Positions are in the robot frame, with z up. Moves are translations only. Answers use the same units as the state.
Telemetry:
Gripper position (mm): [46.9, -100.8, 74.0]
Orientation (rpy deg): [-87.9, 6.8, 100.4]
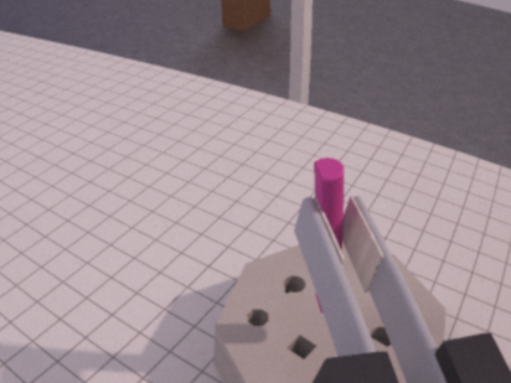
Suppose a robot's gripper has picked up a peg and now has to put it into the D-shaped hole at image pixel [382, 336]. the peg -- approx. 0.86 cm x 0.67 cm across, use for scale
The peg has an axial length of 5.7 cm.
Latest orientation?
[-87.9, 6.8, 100.4]
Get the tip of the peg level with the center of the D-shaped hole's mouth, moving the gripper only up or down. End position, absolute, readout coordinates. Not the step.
[46.9, -100.8, 56.8]
